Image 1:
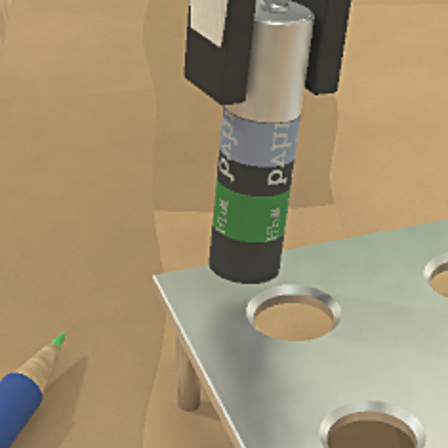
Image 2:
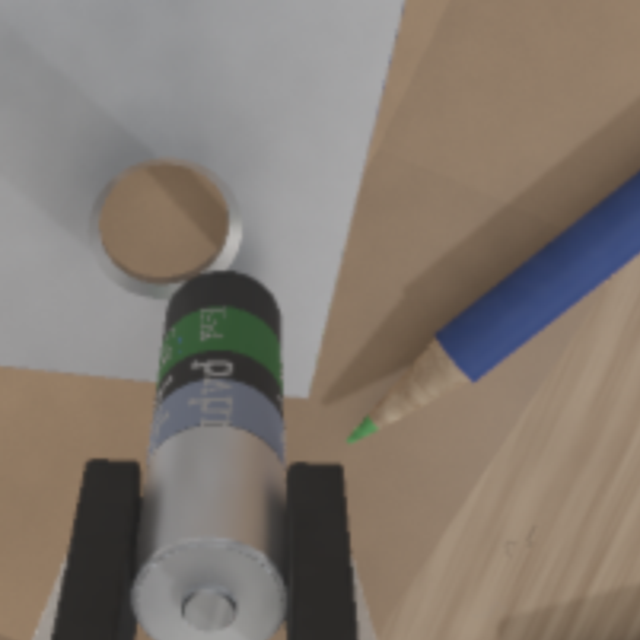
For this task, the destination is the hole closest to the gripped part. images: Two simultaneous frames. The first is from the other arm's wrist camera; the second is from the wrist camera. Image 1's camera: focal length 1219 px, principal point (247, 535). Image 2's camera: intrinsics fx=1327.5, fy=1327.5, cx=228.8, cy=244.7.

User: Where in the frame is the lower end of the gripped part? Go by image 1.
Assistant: (243, 268)
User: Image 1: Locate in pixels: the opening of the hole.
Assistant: (294, 312)
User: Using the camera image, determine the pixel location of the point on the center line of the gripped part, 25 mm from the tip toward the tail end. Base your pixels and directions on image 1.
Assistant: (257, 147)
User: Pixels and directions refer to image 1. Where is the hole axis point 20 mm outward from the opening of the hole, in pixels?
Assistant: (297, 225)
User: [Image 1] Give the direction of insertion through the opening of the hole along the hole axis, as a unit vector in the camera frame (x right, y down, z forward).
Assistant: [-0.01, 0.69, 0.72]
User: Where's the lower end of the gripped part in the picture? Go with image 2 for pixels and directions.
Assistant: (223, 319)
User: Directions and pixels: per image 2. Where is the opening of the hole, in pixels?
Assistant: (165, 230)
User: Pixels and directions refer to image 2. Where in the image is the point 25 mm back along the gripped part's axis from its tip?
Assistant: (217, 439)
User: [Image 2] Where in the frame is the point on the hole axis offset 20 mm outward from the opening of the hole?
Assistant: (179, 303)
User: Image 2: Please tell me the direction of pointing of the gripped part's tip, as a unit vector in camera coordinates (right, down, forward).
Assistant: [0.02, -0.46, 0.89]
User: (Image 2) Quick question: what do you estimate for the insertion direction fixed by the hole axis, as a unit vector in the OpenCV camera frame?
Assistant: [-0.12, -0.41, 0.90]
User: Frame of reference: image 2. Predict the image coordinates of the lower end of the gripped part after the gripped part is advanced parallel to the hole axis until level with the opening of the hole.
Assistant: (217, 293)
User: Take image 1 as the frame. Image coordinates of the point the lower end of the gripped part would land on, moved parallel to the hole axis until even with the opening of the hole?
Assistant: (243, 298)
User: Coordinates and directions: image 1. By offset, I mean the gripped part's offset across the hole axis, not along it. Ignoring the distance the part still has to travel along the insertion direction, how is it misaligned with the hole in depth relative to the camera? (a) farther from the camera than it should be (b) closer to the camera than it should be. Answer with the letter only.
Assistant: a
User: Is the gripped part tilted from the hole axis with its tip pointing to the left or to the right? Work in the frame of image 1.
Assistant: left
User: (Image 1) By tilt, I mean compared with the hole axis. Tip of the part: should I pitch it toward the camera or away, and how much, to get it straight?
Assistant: Away, 6°
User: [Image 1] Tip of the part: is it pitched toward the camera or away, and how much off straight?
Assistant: Toward, 6°
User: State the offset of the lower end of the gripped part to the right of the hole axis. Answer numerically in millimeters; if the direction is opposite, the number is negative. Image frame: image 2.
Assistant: 4.6
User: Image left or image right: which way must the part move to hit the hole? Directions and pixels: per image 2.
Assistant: Image left
